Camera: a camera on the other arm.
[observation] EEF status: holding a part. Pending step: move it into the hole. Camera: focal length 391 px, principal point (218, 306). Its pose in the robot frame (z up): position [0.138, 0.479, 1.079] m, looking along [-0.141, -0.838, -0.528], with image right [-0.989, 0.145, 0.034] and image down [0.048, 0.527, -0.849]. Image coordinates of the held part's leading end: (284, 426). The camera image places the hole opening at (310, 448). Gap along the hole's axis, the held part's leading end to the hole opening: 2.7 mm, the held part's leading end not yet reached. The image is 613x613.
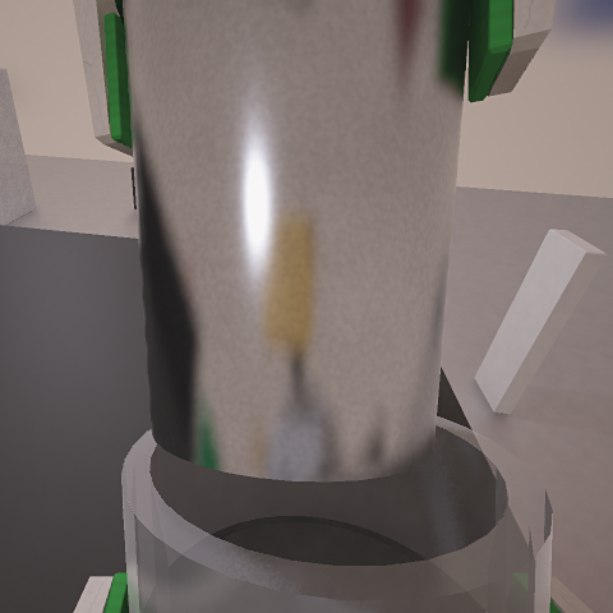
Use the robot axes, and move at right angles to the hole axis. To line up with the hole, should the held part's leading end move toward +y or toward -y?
+y
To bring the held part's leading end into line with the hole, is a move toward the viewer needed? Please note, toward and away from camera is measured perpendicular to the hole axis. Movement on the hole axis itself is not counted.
yes
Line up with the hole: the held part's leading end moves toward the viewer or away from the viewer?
toward
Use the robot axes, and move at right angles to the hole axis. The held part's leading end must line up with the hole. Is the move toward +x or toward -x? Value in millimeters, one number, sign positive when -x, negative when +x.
3.3
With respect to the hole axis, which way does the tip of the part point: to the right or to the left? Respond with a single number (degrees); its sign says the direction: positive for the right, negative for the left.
-1
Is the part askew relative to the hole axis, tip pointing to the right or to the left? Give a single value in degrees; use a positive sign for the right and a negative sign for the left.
-1
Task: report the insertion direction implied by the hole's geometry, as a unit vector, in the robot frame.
[0.00, 0.47, -0.89]
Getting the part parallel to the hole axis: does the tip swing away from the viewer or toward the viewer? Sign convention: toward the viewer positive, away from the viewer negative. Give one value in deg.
-6
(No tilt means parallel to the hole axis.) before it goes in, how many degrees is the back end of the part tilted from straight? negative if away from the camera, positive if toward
-6°
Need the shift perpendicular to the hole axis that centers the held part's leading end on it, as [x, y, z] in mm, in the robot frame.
[-3.3, 3.0, 1.6]
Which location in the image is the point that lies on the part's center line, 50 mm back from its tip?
(285, 139)
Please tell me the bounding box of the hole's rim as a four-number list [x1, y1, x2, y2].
[150, 398, 507, 564]
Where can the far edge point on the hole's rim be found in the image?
(305, 398)
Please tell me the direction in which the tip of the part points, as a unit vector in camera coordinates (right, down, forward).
[-0.01, 1.00, -0.03]
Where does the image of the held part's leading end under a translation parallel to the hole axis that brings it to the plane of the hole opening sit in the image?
(284, 442)
